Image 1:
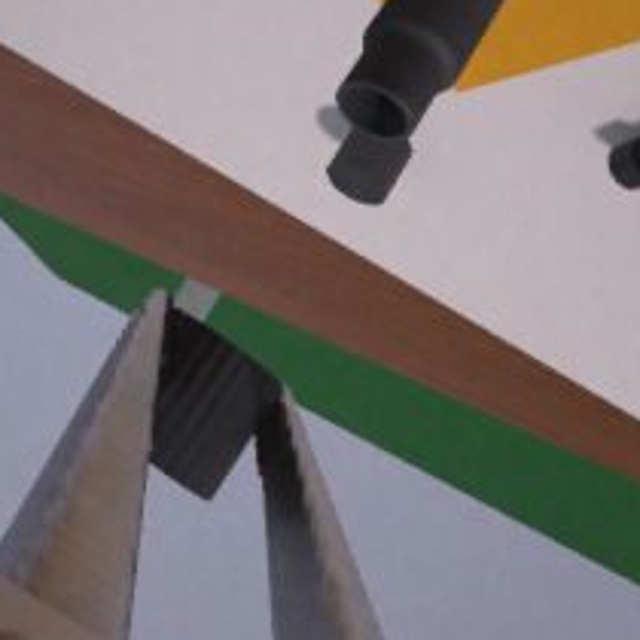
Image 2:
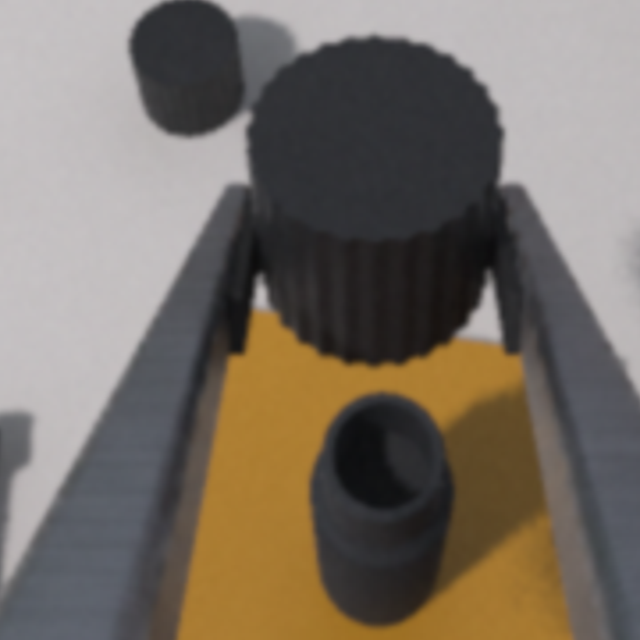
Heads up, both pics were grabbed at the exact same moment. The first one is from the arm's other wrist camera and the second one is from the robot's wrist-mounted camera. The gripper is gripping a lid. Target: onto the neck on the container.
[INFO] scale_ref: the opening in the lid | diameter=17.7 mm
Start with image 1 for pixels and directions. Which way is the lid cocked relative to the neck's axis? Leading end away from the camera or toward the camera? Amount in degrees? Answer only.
toward, 7°
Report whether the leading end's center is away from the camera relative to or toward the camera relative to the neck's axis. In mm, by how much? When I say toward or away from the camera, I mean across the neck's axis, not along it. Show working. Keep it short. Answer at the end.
Image 1: leading end at [227, 347], neck at [373, 113]
Image 2: leading end at [374, 260], neck at [383, 454]
Let g be the gap along the axis, d the offset away from image 1's camera, and s the offset to the right in image 1
s ≈ 0.4 mm
In image 1 it looks 44.2 mm out along the axis: 0.83 g + 0.56 d = 44.2
In image 2 it looks 17.3 mm out along the axis: 0.28 g + 0.89 d - 0.36 s = 17.3
Solving: g = 50.8 mm, d = 3.6 mm
Answer: away, 3.6 mm
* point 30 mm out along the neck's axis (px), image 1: [293, 238]
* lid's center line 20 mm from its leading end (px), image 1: [153, 453]
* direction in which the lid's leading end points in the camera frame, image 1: [0.58, -0.77, 0.25]
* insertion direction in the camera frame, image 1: [0.54, -0.75, 0.38]
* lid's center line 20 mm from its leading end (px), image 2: [374, 132]
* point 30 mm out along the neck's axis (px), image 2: [387, 370]
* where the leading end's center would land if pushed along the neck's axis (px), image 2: [371, 428]
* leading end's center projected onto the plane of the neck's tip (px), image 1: [369, 123]
